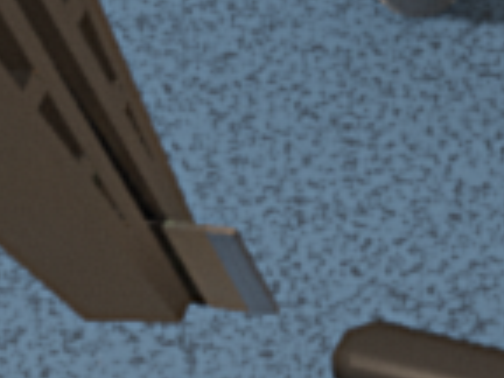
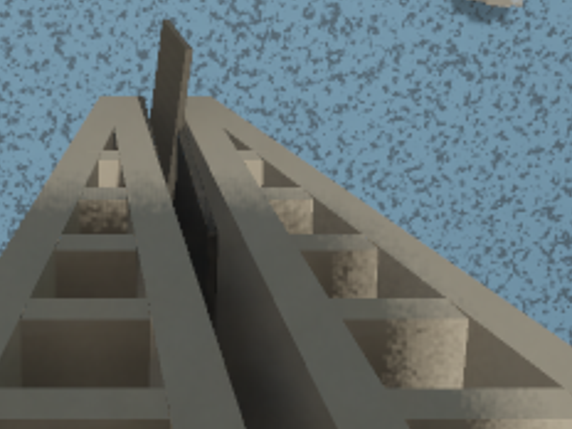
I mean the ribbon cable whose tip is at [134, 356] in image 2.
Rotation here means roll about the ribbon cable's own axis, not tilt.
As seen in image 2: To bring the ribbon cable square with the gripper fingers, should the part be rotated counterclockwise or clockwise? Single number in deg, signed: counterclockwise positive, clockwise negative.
-4.5
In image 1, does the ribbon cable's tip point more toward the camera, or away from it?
toward
